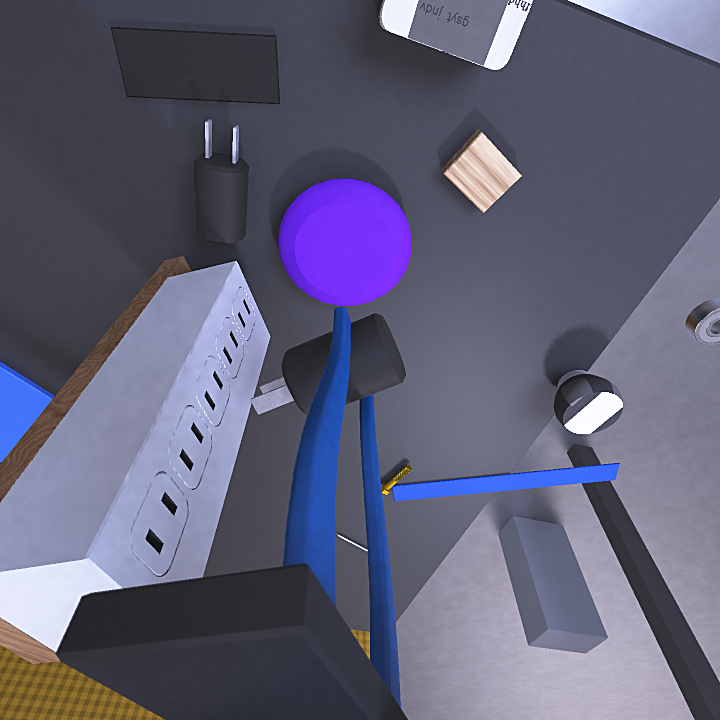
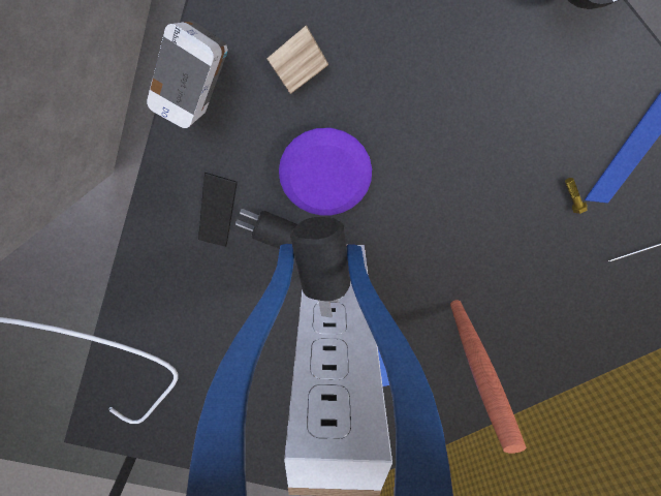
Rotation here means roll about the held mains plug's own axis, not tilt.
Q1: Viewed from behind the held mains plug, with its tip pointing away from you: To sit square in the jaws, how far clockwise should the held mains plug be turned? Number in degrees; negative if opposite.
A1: -21
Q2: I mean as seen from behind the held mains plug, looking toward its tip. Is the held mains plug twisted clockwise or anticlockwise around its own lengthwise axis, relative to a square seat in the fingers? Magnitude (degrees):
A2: Clockwise, 21°
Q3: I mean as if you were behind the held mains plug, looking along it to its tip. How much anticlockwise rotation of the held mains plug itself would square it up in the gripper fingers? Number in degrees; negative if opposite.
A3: 21
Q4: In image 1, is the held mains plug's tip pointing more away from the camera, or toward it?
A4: Away
